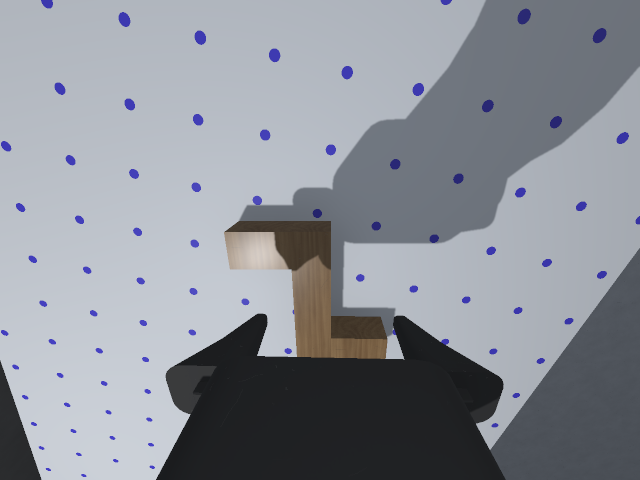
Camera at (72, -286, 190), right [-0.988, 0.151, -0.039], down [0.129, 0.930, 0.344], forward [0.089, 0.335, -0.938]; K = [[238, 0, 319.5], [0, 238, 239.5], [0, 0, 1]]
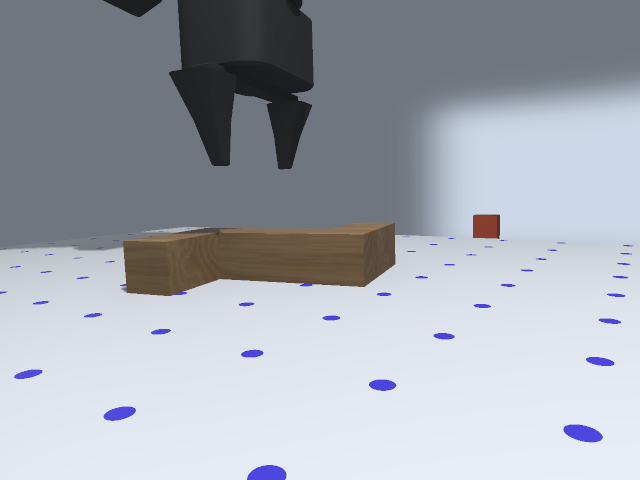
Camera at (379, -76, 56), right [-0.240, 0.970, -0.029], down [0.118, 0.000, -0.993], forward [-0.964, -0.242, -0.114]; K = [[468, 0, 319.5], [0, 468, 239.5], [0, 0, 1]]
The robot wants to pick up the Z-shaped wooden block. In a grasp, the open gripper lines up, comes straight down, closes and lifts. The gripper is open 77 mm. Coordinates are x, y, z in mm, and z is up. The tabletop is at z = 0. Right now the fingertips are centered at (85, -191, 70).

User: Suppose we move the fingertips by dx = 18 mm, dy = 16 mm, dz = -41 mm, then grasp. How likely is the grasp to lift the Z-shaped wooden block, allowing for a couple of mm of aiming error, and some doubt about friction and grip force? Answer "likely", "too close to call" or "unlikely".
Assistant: too close to call

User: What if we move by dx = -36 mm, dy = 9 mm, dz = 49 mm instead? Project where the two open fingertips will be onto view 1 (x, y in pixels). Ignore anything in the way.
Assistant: (325, 404) and (511, 409)

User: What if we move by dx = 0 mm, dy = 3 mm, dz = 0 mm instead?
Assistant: (268, 323) and (393, 325)
